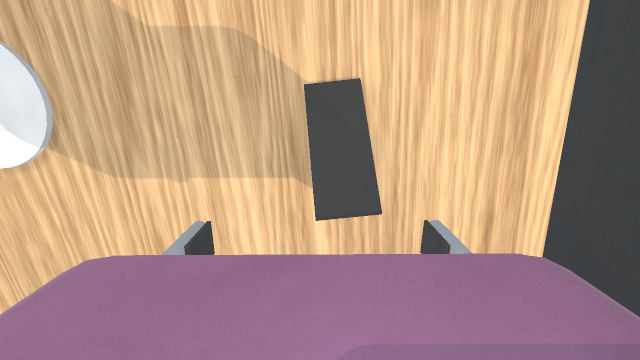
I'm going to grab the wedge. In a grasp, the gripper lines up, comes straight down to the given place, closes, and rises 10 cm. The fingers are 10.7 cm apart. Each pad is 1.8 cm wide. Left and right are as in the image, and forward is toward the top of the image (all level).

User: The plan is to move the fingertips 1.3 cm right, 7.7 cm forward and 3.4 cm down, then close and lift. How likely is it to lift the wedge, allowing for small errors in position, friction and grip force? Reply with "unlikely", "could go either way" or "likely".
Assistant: unlikely
